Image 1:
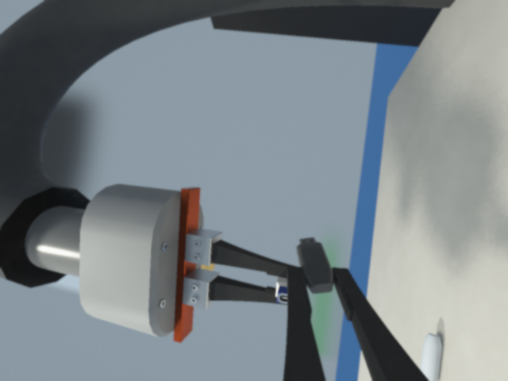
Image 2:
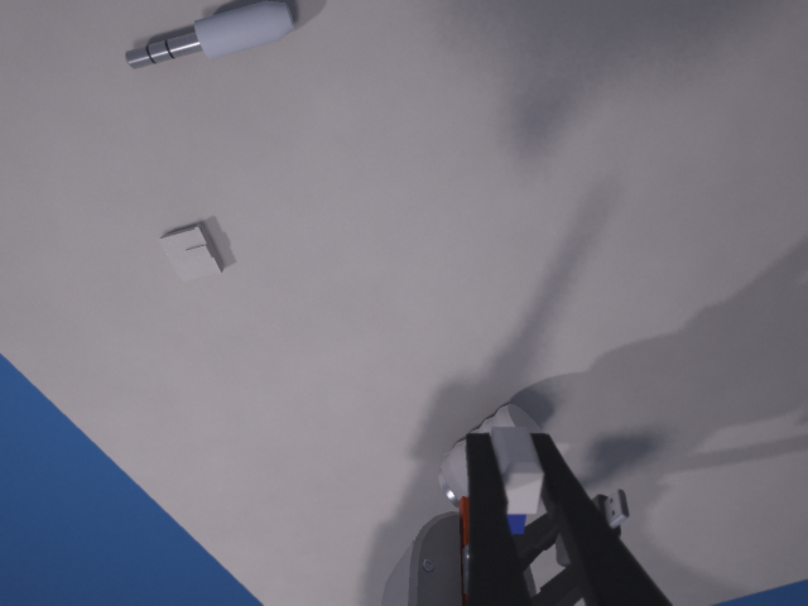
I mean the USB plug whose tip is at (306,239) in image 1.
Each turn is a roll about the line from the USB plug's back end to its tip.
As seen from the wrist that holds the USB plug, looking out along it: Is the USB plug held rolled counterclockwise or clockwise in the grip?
Counterclockwise
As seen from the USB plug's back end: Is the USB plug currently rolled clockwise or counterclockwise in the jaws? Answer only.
Counterclockwise
